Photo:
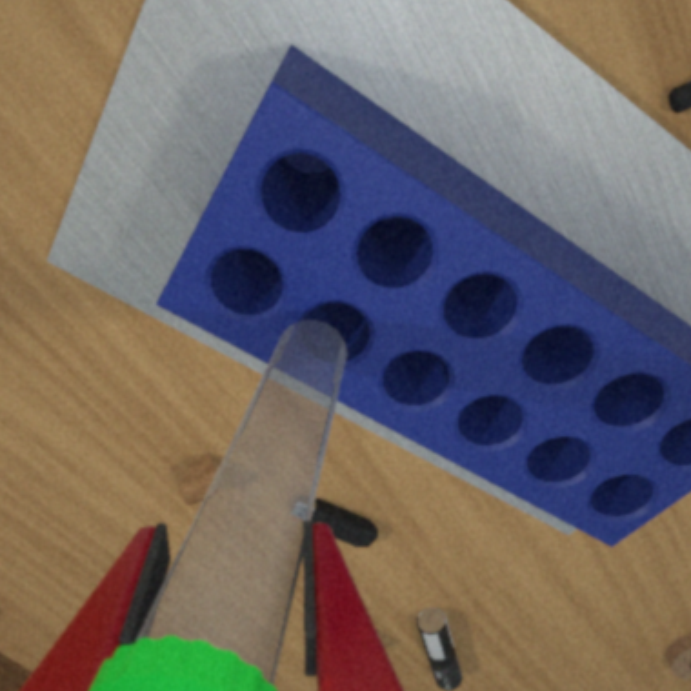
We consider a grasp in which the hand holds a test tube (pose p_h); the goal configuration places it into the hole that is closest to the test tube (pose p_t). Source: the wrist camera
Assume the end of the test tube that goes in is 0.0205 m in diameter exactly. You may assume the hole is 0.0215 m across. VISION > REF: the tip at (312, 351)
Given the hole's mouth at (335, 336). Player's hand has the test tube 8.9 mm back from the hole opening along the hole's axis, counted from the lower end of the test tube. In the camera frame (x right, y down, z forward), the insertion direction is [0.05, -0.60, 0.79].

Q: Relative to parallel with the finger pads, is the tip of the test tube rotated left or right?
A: Right

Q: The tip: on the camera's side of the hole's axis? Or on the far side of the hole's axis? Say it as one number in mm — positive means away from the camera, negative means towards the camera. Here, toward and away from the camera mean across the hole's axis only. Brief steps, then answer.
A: Tip at (312, 351), hole at (335, 336)
Gap along the axis ≈ 8.9 mm
Pushed straight in, it lands at (313, 335)
Its miss has a component of 1.4 px away from the camera
Scale that way ≈ 2.81 px/mm
Offset = 1.4 / 2.81 = 0.5 mm
Answer: +0.5

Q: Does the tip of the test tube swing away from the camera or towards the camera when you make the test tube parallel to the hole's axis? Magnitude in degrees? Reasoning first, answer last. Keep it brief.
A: If it were straight, the test tube would be seen about 32° from end-on
It's seen about 24° from end-on
Its rear end leans 32 - 24 = 8° towards the camera, so its tip points away from the camera
Answer: 8° towards

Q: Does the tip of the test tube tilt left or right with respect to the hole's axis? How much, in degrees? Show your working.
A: Tip at (312, 351)
50 mm back along its center line: (282, 437)
If it were straight, that would be at (301, 464)
The difference has a component of 19.8 px left
At about 4.31 px/mm, that's 19.8 / 4.31 = 4.6 mm
Its rear end leans asin(4.6 / 50) = 5° that way, so its tip points right
Answer: 5° right
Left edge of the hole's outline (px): (300, 333)
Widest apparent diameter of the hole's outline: 70 px
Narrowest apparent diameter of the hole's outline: 60 px
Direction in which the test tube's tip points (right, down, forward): [0.13, -0.47, 0.87]
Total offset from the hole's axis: 6.5 mm
